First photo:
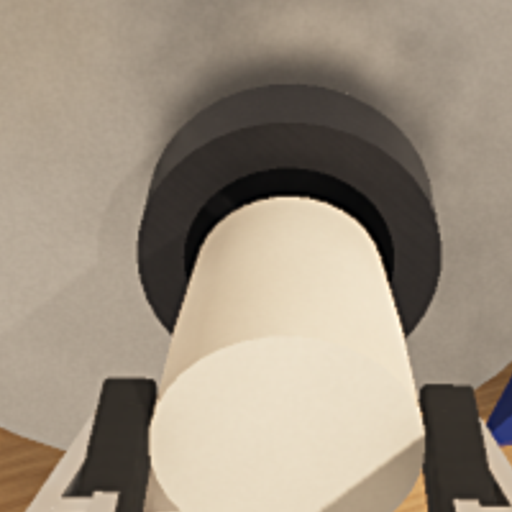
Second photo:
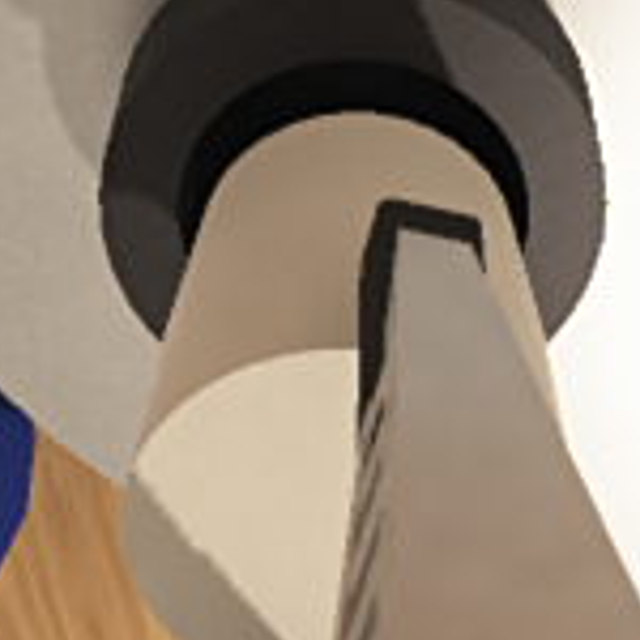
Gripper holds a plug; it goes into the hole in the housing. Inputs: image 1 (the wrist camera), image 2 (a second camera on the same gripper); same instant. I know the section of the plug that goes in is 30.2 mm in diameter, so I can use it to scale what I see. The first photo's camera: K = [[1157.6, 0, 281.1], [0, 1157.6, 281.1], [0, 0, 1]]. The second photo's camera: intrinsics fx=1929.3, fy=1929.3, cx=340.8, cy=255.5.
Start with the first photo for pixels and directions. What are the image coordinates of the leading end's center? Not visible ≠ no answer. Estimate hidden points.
(288, 279)
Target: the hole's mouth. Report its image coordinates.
(289, 262)
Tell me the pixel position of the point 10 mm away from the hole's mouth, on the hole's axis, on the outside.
(288, 299)
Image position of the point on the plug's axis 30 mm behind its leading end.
(287, 410)
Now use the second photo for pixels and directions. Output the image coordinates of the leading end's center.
(357, 251)
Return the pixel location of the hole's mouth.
(353, 217)
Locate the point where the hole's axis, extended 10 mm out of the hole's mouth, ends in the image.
(351, 278)
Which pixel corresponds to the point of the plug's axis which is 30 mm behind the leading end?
(352, 471)
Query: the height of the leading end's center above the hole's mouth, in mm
5 mm
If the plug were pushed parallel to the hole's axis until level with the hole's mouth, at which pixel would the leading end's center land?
(357, 218)
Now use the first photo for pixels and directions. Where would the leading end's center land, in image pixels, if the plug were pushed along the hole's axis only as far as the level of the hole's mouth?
(289, 260)
